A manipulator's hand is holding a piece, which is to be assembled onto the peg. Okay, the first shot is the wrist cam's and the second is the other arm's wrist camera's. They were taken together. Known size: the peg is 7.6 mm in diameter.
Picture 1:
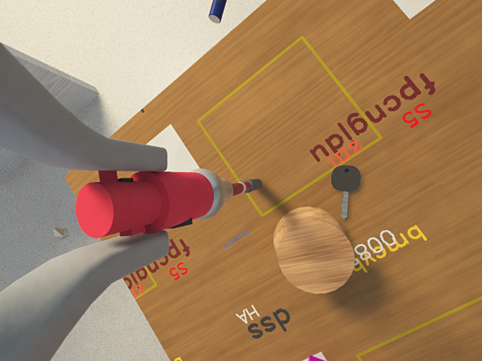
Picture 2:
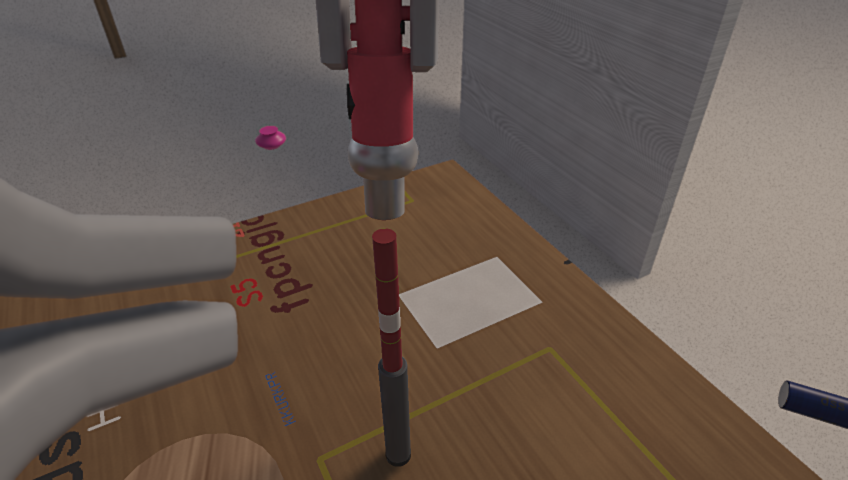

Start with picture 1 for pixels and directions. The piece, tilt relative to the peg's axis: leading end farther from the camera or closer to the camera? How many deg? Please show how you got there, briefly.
If it were straight, the piece would be seen about 17° from end-on
It's seen about 27° from end-on
Its back end leans 27 - 17 = 10° farther from the camera, so its leading end points closer to the camera
=> 10° closer
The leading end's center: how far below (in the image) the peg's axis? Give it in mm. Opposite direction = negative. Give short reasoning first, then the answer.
Leading end at (222,190), peg at (224,191)
Gap along the axis ≈ 10.8 mm
Pushed straight on, it lands at (228,189)
Its miss has a component of 1.2 px up in the image
Scale that way ≈ 1.92 px/mm
Offset = 1.2 / 1.92 = 0.6 mm
=> -0.6
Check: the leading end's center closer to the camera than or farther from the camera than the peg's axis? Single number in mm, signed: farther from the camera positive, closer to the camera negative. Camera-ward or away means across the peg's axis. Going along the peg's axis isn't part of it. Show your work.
Picture 1: leading end at (222,190), peg at (224,191)
Picture 2: leading end at (384,211), peg at (384,235)
Let g be the gap along the axis, d the offset away from picture 1's camera, and s the offset downward in picture 1
s ≈ -0.6 mm
In picture 1 it looks 1.0 mm out along the axis: 0.29 g + 0.96 d + 0.01 s = 1.0
In picture 2 it looks 7.1 mm out along the axis: 0.78 g + 0.62 d - 0.02 s = 7.1
Solving: g = 10.9 mm, d = -2.2 mm
=> -2.2
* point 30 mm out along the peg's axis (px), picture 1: (202,196)
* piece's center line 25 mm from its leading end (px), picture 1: (191,195)
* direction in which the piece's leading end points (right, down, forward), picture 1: [0.37, -0.02, 0.93]
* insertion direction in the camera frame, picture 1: [0.20, -0.02, 0.98]
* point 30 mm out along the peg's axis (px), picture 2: (378,151)
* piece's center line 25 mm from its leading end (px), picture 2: (382,130)
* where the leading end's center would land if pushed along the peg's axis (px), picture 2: (386,239)
